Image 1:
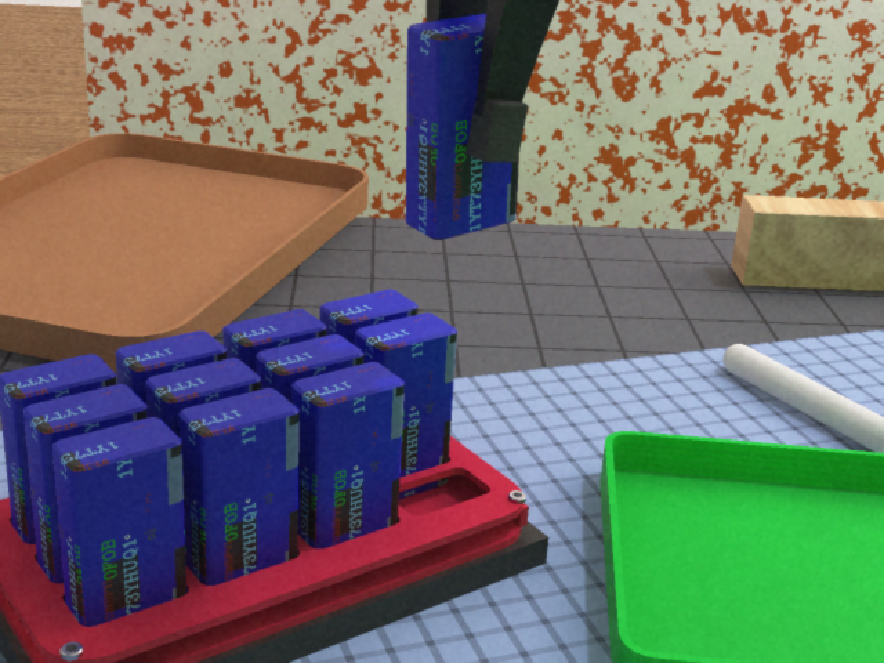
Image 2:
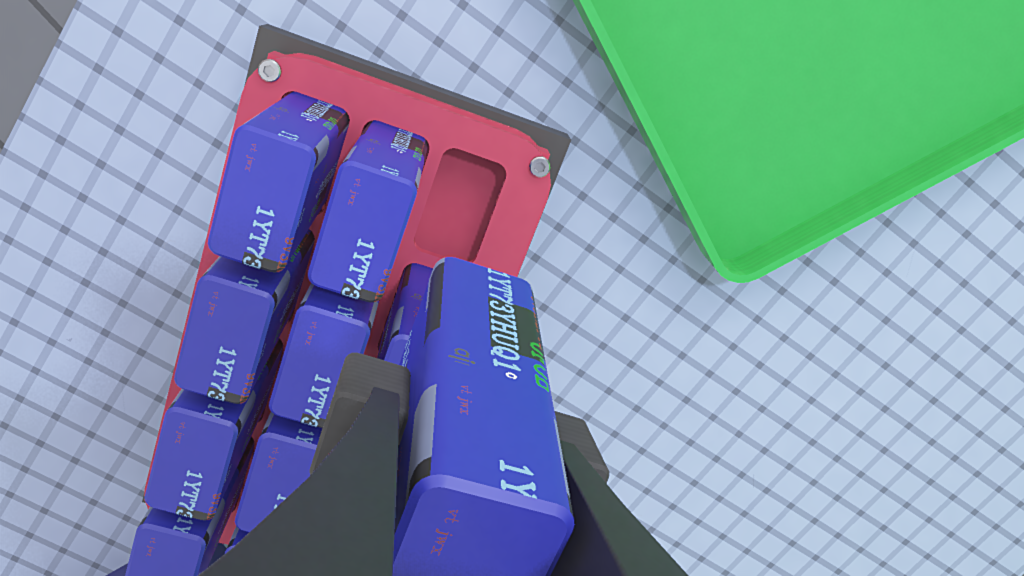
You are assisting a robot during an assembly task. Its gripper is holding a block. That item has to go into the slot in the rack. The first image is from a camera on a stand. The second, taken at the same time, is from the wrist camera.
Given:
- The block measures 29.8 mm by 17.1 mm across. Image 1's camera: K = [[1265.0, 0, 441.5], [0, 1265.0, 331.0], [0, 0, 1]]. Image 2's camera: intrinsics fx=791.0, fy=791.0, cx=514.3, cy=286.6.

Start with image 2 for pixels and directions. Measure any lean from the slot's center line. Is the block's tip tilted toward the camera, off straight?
Yes.
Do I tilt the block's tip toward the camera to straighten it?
No.
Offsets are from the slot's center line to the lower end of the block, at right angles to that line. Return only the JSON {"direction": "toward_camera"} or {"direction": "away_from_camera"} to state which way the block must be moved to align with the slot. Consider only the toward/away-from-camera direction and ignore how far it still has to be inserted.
{"direction": "away_from_camera"}
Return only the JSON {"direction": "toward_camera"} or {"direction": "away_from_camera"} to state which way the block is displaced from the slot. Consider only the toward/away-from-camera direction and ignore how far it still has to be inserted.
{"direction": "toward_camera"}
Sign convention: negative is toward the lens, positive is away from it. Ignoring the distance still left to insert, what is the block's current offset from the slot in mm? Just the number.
-1.8
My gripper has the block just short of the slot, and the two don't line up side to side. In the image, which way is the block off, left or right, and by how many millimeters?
Right, 0.7 mm
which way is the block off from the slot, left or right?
right
